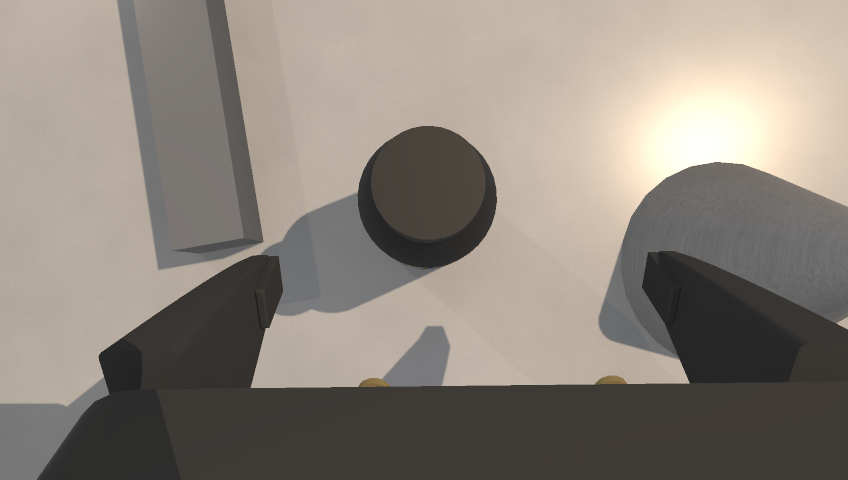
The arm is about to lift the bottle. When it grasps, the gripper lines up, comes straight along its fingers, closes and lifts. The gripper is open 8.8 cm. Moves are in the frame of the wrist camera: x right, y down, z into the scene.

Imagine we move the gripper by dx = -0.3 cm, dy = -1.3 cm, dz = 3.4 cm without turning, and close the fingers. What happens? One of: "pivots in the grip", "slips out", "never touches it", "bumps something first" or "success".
success
